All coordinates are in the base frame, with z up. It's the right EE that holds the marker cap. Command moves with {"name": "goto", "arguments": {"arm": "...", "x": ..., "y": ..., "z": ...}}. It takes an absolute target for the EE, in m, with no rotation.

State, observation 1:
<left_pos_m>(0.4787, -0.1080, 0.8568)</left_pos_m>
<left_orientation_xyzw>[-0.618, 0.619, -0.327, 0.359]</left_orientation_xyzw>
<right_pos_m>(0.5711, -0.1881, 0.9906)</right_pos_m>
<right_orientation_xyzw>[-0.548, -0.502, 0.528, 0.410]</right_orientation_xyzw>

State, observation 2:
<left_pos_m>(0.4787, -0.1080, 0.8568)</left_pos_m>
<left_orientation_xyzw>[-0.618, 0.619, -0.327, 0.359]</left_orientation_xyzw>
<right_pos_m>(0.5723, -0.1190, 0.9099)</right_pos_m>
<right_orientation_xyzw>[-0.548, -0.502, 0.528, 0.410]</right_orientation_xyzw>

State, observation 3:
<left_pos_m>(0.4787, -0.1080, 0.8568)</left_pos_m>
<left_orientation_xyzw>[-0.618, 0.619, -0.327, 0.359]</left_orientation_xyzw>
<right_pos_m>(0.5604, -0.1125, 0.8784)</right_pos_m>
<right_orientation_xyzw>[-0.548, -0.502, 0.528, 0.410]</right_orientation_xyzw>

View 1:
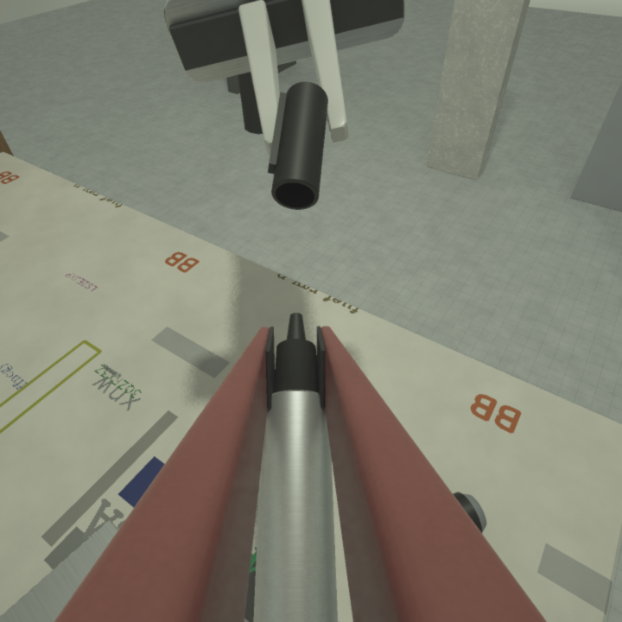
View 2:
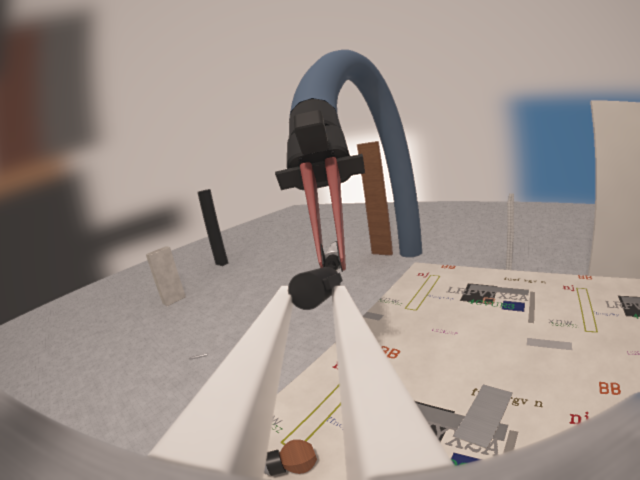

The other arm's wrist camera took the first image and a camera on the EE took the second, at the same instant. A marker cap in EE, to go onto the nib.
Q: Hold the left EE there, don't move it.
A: {"name": "goto", "arguments": {"arm": "left", "x": 0.4787, "y": -0.1080, "z": 0.8568}}

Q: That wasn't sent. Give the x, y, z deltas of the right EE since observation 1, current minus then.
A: (-0.0107, 0.0756, -0.1122)
